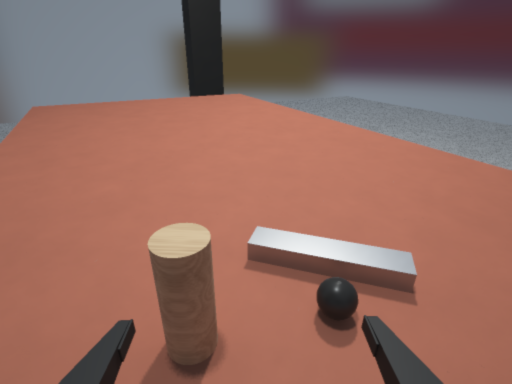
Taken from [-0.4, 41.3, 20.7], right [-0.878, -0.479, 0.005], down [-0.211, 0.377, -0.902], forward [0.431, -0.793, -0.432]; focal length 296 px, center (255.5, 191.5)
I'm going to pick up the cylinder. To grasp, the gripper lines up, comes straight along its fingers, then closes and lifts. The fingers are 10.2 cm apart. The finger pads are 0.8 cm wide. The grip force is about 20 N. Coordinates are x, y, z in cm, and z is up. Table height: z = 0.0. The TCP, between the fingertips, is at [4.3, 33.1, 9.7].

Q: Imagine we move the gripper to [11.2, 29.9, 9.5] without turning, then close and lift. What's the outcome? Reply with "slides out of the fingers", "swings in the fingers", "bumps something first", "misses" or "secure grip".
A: secure grip

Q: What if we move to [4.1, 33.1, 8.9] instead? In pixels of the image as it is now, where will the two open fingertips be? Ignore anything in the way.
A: [141, 339] and [365, 335]

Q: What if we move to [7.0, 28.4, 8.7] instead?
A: [168, 262] and [330, 260]

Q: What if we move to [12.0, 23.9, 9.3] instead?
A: [160, 205] and [286, 204]

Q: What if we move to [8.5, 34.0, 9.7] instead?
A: [59, 302] and [270, 298]

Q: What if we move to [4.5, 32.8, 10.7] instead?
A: [134, 301] and [364, 297]

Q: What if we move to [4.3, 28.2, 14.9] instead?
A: [196, 178] and [397, 177]
